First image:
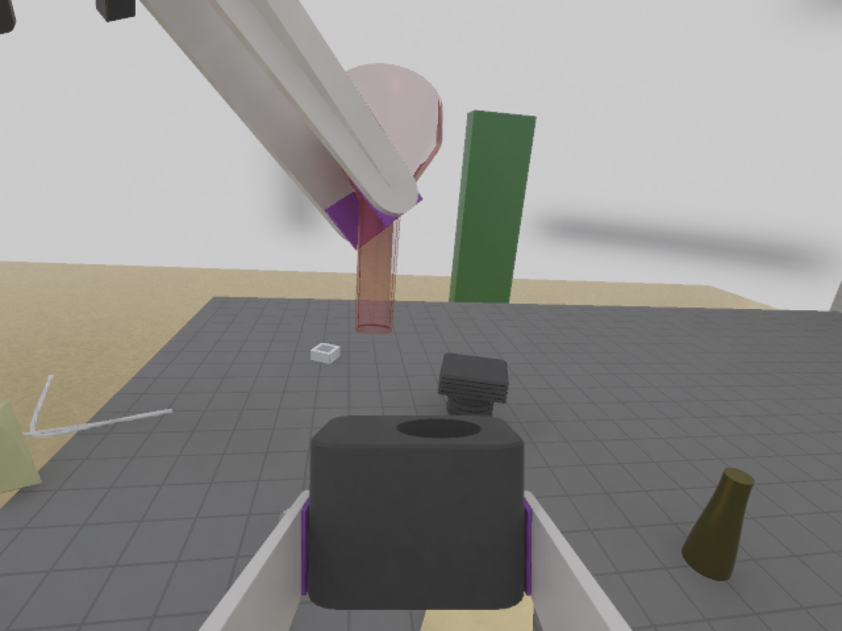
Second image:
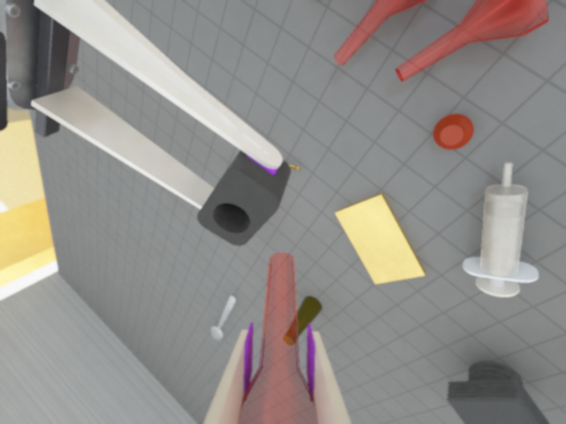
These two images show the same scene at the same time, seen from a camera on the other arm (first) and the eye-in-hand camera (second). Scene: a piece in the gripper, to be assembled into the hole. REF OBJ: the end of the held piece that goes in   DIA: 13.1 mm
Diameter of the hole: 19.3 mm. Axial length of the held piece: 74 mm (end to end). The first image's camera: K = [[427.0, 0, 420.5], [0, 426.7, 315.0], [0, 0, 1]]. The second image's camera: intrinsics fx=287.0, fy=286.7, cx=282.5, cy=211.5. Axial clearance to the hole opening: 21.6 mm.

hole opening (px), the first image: (438, 427)
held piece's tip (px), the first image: (373, 330)
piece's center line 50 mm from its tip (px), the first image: (381, 175)
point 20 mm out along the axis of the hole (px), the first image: (439, 338)
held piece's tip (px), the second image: (281, 259)
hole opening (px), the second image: (231, 218)
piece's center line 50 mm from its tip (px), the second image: (278, 400)
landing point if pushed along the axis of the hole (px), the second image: (291, 226)
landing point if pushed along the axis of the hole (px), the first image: (372, 407)

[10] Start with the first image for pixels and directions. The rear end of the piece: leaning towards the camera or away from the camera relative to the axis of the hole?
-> away

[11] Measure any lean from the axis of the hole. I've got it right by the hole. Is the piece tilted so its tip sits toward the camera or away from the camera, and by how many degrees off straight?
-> Tip toward the camera, 13°

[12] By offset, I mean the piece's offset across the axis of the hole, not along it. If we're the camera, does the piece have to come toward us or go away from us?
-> toward us

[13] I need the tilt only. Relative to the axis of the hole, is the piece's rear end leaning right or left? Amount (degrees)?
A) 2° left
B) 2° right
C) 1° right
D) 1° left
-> B

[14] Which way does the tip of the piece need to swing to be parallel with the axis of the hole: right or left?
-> right

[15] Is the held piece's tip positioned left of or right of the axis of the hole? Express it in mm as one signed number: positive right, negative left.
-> -16.4

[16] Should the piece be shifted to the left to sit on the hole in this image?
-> No

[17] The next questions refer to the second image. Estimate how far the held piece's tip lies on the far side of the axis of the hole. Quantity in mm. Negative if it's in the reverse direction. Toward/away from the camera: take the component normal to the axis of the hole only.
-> -10.3

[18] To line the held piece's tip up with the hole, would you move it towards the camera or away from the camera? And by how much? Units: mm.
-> away, 10.3 mm
